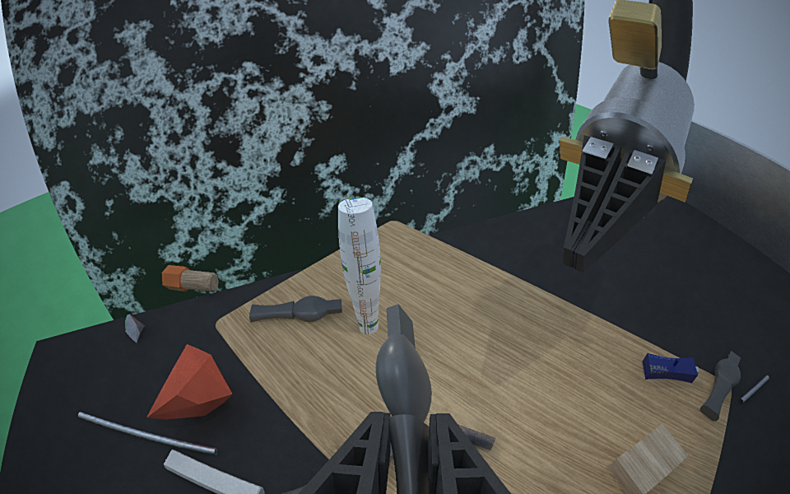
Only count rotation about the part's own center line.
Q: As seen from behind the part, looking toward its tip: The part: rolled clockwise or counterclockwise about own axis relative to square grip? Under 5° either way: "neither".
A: Counterclockwise
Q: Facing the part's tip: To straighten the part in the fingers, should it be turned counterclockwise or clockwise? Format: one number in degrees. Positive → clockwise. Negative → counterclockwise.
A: -25
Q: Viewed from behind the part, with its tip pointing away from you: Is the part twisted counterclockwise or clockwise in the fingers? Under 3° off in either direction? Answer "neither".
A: Counterclockwise
